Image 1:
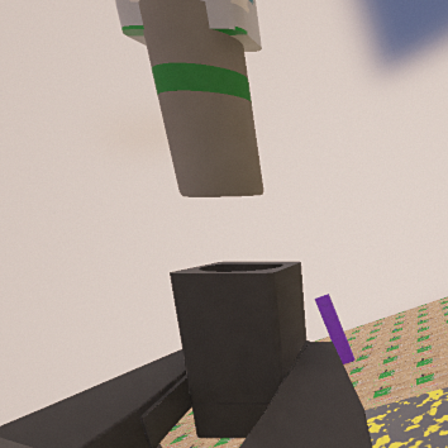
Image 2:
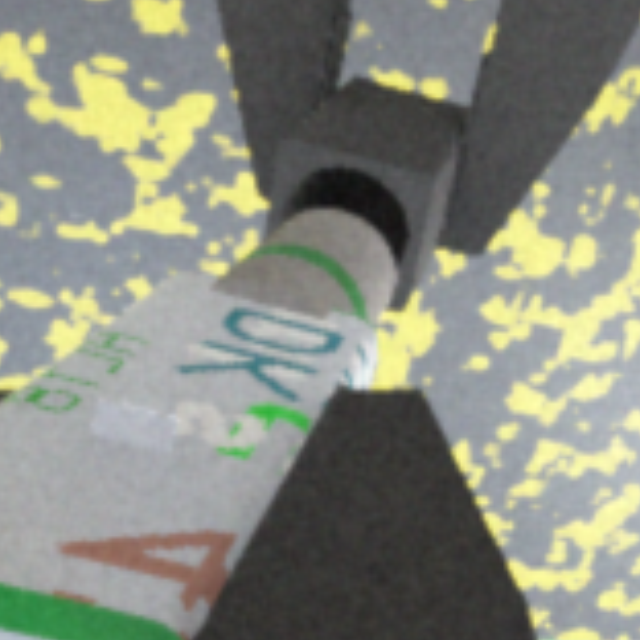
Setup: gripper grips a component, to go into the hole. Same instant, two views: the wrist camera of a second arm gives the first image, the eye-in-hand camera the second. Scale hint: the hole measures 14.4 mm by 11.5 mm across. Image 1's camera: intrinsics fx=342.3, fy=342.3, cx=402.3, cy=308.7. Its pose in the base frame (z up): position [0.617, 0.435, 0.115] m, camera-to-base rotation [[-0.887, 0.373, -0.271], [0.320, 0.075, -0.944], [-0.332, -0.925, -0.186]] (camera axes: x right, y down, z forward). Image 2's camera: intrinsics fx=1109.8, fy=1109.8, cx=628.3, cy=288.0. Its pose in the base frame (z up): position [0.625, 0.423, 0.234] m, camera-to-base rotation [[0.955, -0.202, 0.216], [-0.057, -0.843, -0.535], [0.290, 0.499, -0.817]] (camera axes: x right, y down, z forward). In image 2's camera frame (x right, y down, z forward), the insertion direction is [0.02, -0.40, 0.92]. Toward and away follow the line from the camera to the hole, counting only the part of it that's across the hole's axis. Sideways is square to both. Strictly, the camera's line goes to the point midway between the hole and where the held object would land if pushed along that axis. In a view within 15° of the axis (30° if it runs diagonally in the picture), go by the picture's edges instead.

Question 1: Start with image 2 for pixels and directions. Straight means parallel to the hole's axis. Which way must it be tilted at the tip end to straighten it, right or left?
right

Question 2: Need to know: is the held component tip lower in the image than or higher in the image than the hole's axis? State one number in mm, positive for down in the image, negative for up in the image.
0.0

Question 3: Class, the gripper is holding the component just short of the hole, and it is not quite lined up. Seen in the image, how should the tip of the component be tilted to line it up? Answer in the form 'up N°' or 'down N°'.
up 7°

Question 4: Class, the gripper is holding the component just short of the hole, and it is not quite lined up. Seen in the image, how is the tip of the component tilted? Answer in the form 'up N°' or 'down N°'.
down 7°

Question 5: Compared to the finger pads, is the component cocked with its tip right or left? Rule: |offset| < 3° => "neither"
neither
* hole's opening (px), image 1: (243, 266)
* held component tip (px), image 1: (224, 195)
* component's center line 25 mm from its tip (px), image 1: (192, 19)
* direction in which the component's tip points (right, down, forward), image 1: [0.00, 0.93, 0.36]
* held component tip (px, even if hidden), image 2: (330, 271)
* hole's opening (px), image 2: (345, 228)
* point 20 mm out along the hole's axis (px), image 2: (291, 301)
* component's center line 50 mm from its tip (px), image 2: (124, 508)
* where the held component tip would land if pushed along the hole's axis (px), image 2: (360, 228)
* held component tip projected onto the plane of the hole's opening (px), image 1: (232, 266)

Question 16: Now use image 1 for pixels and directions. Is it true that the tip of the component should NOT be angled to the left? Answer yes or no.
no

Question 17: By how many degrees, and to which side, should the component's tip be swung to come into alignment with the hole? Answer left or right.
3 degrees, left
